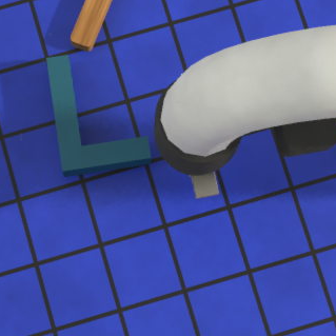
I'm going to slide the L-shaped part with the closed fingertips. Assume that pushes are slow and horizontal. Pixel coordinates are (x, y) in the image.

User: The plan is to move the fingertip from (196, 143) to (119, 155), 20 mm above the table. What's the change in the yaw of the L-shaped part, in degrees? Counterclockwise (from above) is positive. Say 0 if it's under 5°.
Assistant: -11

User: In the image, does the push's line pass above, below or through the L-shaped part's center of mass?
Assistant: Below it

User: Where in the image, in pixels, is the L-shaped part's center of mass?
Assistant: (84, 130)

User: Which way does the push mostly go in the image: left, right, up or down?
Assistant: left
